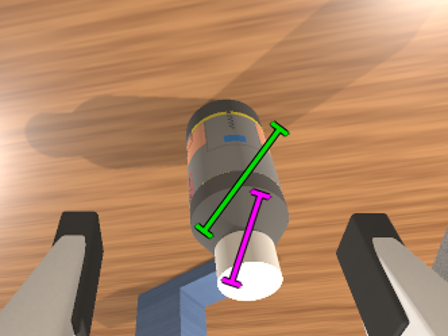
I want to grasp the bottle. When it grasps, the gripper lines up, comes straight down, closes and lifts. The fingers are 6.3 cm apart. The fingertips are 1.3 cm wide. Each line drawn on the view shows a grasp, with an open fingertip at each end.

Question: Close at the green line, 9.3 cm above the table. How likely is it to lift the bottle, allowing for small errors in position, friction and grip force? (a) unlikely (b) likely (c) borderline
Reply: a
